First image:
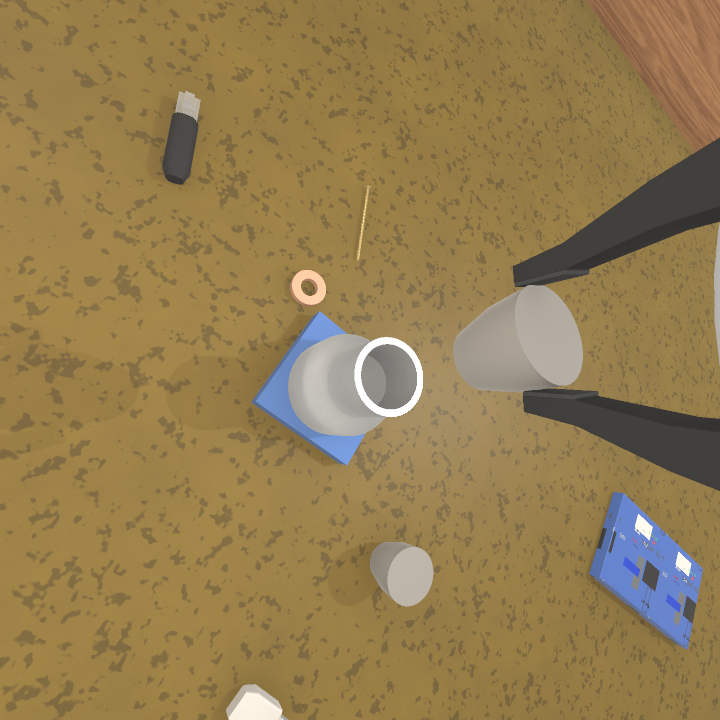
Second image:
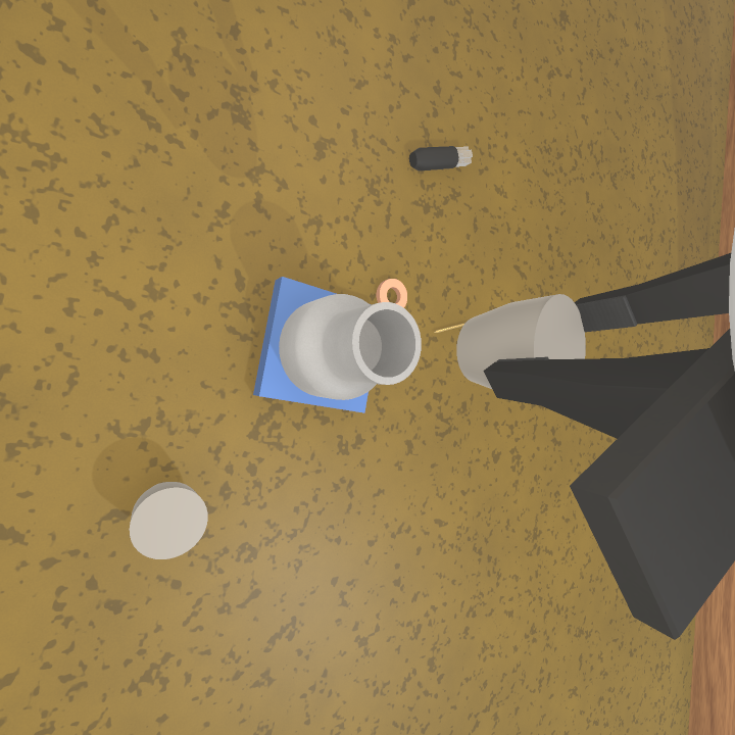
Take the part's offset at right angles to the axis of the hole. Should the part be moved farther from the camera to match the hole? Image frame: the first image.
No

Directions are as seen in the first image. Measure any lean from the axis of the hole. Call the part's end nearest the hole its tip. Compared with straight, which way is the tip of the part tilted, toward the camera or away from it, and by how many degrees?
Toward the camera, 6°

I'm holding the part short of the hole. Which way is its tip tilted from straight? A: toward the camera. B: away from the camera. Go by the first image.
A

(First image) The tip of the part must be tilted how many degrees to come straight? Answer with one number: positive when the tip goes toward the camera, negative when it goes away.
-6°

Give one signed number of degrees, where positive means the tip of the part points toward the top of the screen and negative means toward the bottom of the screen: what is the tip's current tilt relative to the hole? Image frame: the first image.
-6
